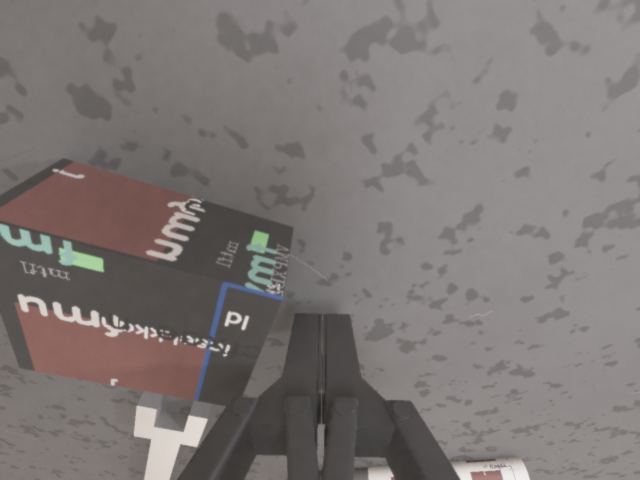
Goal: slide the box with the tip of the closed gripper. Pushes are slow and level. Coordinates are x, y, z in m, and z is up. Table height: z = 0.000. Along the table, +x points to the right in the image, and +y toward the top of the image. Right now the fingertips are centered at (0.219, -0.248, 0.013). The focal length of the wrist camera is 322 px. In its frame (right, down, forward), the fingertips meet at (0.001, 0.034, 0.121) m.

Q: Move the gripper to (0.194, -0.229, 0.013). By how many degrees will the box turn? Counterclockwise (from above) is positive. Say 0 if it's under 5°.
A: 15

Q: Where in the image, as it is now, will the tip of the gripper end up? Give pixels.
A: (249, 294)
